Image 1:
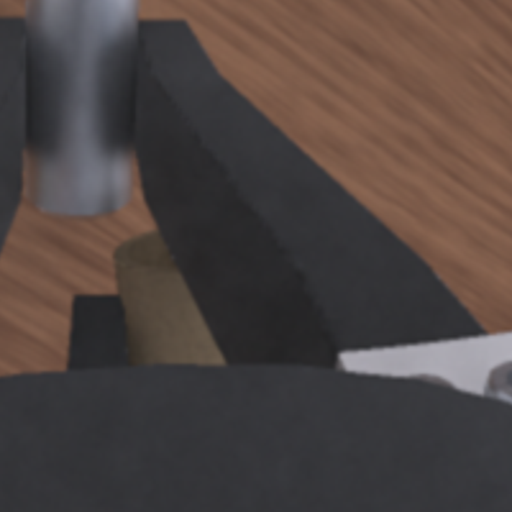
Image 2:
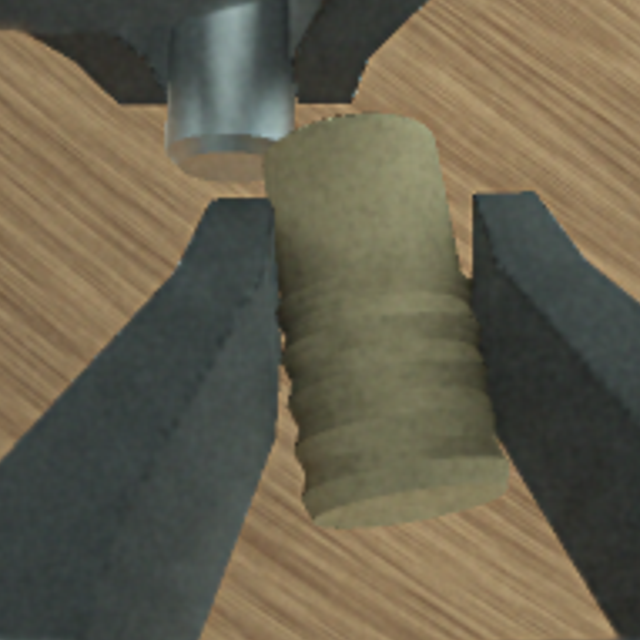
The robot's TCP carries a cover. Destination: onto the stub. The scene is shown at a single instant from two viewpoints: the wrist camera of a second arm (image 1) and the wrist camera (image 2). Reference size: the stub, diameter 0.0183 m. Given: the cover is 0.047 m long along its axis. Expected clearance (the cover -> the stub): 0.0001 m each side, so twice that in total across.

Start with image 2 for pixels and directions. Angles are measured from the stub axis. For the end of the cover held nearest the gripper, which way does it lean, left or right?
right
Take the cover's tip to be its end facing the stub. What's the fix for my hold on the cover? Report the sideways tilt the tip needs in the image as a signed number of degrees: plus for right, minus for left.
7°
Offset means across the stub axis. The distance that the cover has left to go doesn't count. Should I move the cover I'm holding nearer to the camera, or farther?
I should move it farther.
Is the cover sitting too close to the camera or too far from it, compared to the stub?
Too close
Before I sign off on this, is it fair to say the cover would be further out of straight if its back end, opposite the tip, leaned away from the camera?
No
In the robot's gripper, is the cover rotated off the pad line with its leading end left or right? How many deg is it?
Left, 7°
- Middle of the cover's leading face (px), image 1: [182, 246]
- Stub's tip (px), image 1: [78, 203]
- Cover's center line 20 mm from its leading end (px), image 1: [194, 354]
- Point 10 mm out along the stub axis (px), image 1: [77, 254]
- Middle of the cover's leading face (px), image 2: [348, 153]
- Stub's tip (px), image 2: [230, 168]
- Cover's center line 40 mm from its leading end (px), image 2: [400, 453]
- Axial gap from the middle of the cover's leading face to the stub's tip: 2.2 mm
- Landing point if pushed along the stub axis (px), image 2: [348, 138]
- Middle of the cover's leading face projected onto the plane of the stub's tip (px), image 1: [183, 234]
